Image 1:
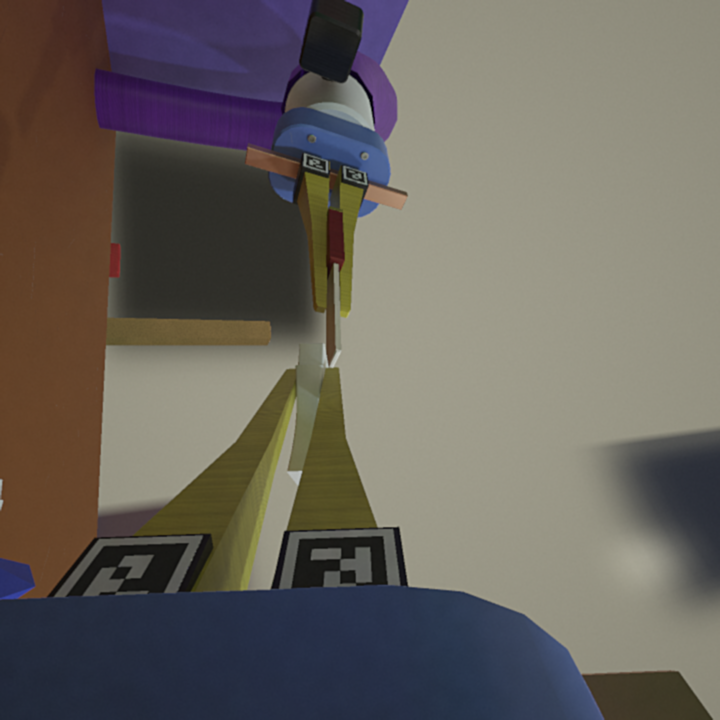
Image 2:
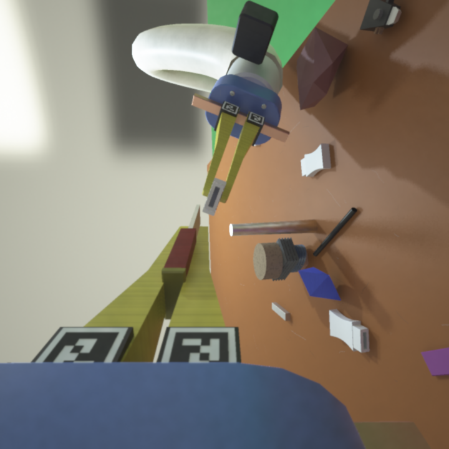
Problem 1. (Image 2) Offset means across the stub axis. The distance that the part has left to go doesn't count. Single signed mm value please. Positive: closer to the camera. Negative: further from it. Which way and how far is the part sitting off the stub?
12.9
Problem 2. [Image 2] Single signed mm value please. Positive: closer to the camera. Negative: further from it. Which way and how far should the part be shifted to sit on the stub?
-12.9
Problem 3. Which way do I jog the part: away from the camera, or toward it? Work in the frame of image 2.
away
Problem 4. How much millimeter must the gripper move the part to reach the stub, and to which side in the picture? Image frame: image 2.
8.3 mm to the left
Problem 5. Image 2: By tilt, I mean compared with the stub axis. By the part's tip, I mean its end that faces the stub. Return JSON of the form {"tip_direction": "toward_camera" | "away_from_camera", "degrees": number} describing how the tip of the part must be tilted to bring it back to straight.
{"tip_direction": "away_from_camera", "degrees": 12.4}
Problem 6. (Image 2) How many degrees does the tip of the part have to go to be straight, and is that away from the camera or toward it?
12.4°, away from the camera
